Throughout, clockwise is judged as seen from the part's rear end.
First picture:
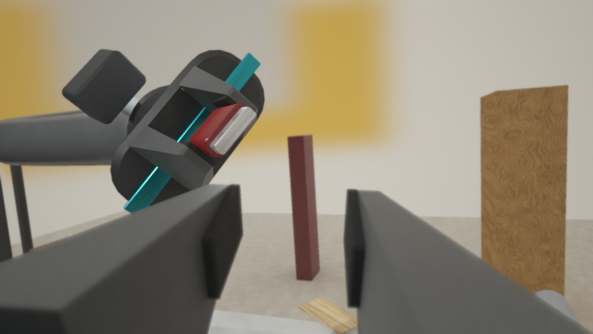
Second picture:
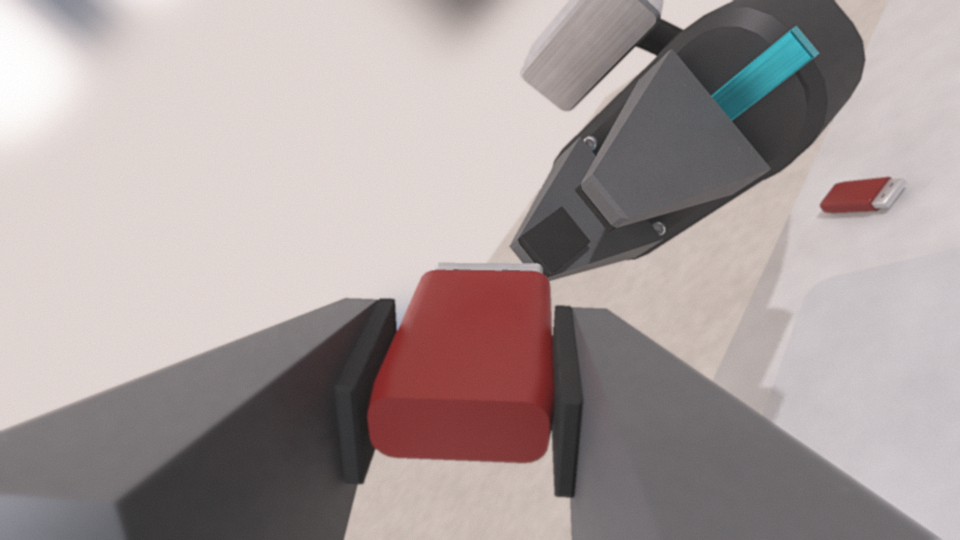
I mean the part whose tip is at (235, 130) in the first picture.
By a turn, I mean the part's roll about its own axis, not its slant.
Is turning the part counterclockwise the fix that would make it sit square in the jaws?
no
